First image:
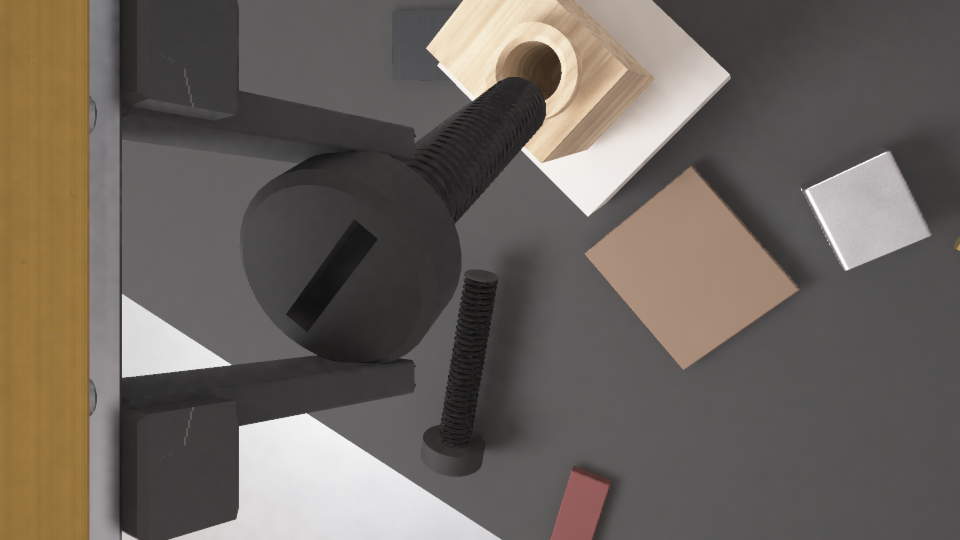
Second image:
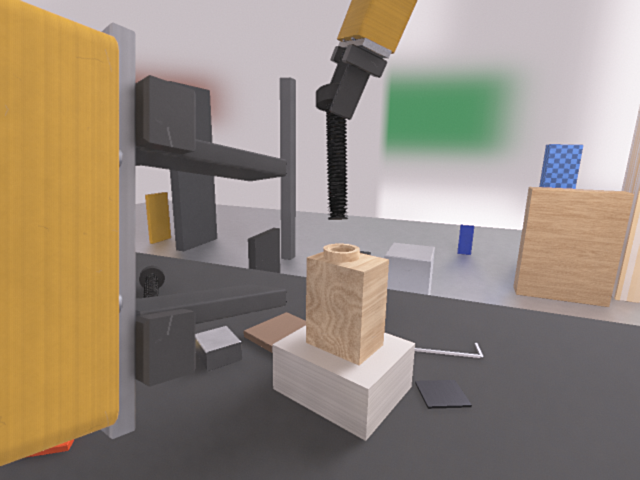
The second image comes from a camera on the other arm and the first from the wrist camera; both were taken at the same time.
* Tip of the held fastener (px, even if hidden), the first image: [516, 107]
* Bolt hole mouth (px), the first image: [530, 72]
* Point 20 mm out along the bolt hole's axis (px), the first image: [513, 69]
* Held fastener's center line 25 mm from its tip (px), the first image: [492, 129]
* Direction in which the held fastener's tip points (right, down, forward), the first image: [0.31, -0.43, 0.85]
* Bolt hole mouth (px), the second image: [341, 248]
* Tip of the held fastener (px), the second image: [337, 219]
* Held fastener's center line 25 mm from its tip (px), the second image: [337, 192]
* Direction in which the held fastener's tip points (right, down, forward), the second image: [0.02, 1.00, 0.00]
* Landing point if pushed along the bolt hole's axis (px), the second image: [337, 244]
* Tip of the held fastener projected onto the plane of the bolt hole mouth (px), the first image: [536, 107]

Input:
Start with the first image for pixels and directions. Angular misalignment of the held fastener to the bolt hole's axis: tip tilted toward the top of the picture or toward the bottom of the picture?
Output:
Up

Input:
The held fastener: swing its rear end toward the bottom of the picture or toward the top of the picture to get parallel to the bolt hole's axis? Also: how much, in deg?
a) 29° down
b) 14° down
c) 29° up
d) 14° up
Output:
d

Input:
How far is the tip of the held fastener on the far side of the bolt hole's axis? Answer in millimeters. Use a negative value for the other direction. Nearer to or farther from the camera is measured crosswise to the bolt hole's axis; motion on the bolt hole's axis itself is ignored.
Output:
-3.4

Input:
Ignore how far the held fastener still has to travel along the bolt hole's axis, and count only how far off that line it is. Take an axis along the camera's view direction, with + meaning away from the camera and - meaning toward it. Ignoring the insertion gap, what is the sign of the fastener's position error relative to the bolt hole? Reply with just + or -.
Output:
-

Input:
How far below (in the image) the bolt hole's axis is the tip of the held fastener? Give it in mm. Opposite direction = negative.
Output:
11.4

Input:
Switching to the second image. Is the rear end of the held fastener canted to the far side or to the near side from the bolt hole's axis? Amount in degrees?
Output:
13° to the far side

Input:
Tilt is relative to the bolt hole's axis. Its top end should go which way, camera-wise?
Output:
Toward the camera.

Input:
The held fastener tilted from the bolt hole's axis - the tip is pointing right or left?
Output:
Right

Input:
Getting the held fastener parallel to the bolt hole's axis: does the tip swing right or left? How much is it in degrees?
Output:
3° left
